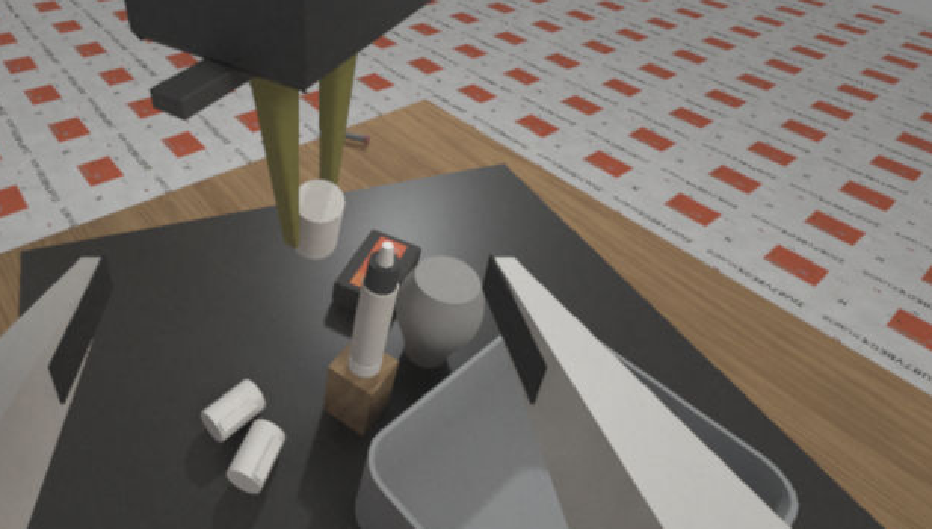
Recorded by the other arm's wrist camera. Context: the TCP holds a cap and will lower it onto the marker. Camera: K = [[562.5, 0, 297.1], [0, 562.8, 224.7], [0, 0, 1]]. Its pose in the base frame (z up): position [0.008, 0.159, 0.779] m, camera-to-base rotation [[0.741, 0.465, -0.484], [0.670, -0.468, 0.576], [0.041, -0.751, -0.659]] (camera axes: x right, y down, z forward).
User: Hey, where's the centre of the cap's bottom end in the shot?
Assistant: (314, 239)

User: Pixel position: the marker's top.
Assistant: (387, 245)

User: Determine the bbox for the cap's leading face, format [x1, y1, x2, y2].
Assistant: [291, 220, 336, 259]

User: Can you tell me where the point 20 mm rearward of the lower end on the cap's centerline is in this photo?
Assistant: (317, 214)

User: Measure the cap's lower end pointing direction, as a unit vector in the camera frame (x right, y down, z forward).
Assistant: [-0.04, 0.50, 0.86]

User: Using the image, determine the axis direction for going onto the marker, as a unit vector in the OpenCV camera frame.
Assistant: [-0.04, 0.75, 0.66]

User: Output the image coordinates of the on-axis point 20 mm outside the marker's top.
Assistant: (395, 209)

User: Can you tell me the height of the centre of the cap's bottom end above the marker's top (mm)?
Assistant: 4.8 mm

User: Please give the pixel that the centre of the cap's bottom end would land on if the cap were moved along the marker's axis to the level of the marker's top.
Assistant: (313, 247)

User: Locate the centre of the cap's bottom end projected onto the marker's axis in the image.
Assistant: (389, 237)

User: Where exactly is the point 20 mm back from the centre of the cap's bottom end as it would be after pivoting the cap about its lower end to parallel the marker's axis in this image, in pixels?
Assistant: (317, 202)

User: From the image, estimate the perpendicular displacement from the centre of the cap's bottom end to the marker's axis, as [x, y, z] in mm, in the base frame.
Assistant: [21.9, 23.7, 0.0]

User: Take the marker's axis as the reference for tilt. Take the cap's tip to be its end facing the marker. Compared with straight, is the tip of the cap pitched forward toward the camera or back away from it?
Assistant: The tip is pitched back away from the camera.

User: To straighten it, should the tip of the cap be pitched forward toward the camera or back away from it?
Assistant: The tip should be pitched forward toward the camera.

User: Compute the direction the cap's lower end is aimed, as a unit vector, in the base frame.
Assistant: [-0.21, 0.23, -0.95]

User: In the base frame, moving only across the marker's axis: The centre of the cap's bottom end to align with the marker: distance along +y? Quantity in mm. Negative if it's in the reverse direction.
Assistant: 23.7

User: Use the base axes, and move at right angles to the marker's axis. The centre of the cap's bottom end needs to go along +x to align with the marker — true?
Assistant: Yes

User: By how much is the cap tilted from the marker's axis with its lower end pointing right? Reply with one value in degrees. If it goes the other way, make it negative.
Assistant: -3.1

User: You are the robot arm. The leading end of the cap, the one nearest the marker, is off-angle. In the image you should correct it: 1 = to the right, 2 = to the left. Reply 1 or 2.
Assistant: 1

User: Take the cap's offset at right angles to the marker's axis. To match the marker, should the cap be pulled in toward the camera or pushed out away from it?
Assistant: Pushed out
